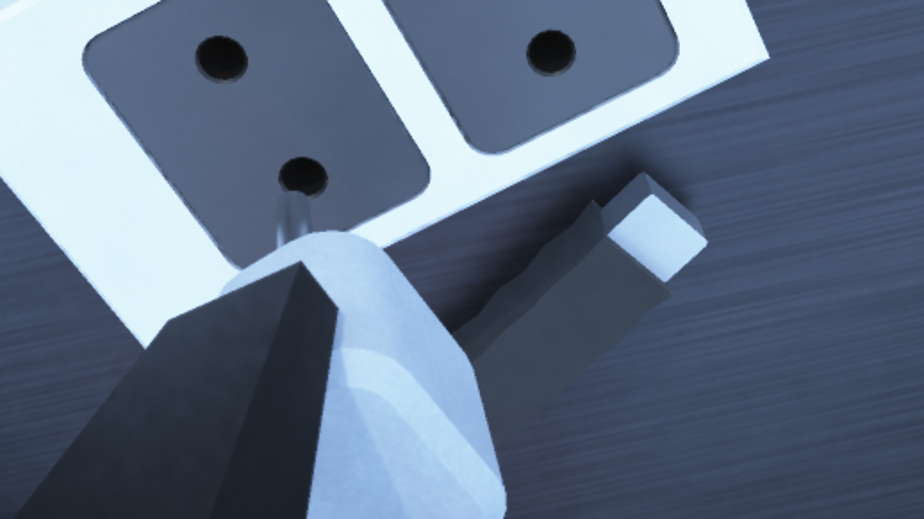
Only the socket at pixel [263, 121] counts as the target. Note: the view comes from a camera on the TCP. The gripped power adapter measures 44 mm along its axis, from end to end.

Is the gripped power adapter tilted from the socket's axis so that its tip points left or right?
Left
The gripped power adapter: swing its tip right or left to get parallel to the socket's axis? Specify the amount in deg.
Right, 6.6°
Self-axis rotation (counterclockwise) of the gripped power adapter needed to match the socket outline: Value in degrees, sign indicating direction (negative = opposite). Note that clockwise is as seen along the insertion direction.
-2.6
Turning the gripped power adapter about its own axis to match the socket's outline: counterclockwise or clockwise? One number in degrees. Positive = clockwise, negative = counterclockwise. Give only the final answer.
2.6
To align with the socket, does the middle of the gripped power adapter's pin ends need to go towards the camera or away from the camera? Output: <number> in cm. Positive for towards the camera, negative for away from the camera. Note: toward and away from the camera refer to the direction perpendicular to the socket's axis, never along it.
1.15
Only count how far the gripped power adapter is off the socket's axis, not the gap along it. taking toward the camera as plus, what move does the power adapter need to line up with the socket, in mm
+11.5 mm
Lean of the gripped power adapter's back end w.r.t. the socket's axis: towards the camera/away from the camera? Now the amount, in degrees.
Away, 0.6°
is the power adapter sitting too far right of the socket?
yes
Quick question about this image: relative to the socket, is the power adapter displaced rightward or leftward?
It's displaced rightward.
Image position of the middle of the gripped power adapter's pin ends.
x=336, y=257
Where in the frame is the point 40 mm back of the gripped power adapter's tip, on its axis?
x=362, y=468
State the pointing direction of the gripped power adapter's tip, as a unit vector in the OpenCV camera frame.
[-0.22, -0.51, 0.83]
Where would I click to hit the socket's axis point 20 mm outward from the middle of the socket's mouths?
x=246, y=191
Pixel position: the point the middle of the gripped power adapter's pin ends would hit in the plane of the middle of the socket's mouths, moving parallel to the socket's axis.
x=341, y=213
